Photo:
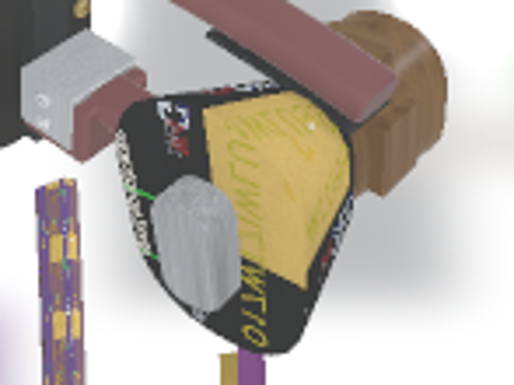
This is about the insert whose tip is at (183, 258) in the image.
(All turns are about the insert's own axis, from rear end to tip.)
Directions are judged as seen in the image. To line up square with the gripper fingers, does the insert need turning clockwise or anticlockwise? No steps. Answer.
Clockwise

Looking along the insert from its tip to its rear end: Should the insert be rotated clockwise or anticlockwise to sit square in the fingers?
Clockwise
